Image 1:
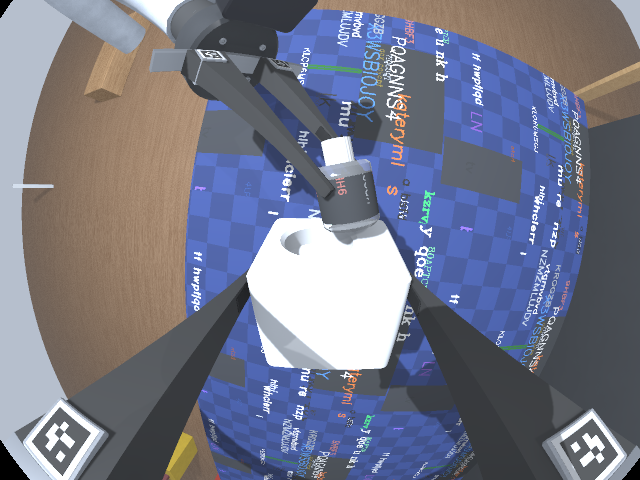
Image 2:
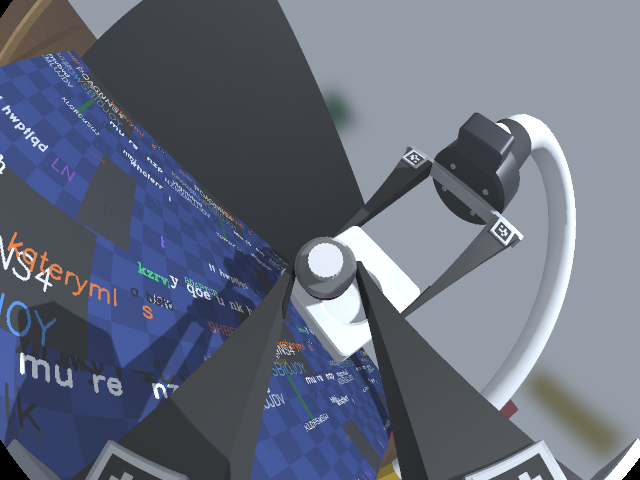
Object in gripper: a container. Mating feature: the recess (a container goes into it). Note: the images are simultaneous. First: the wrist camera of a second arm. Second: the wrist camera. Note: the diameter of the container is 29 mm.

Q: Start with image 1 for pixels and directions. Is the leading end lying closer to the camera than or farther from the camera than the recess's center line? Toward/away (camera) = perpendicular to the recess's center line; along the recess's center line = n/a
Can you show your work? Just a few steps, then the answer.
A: Image 1: leading end at (352, 224), recess at (318, 237)
Image 2: leading end at (325, 276), recess at (351, 294)
Let g be the gap along the axis, d the offset away from image 1's camera, and s the offset to the right in image 1
s ≈ 16.6 mm
In image 1 it looks 6.4 mm out along the axis: 0.9 g + 0.44 d - 0.03 s = 6.4
In image 2 it looks 6.2 mm out along the axis: 0.35 g - 0.74 d + 0.57 s = 6.2
Solving: g = 4.5 mm, d = 6.5 mm
Answer: farther
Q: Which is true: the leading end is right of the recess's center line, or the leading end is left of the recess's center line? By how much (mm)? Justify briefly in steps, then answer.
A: Leading end at (352, 224), recess at (318, 237)
Gap along the axis ≈ 4.6 mm
Pushed straight in, it lands at (351, 233)
Its miss has a component of 32.8 px right
Scale that way ≈ 1.98 px/mm
Offset = 32.8 / 1.98 = 16.6 mm
Answer: 16.6 mm right
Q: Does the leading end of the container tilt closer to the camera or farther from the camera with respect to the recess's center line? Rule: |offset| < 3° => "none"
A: closer
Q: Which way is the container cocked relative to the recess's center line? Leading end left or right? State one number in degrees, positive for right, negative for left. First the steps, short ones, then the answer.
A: Leading end at (352, 224)
30 mm back along its center line: (341, 166)
If it were straight, that would be at (355, 166)
The difference has a component of 13.5 px left
At about 2.08 px/mm, that's 13.5 / 2.08 = 6.5 mm
Its tail end leans asin(6.5 / 30) = 13° that way, so its leading end points right
Answer: 13
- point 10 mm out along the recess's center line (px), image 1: (318, 218)
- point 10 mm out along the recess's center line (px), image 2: (352, 288)
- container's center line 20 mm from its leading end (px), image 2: (325, 270)
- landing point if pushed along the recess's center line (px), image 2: (325, 279)
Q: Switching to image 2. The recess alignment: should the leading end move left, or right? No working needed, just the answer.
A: right
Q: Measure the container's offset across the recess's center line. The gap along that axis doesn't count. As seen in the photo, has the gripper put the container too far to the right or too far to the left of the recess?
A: It has put it too far to the left.
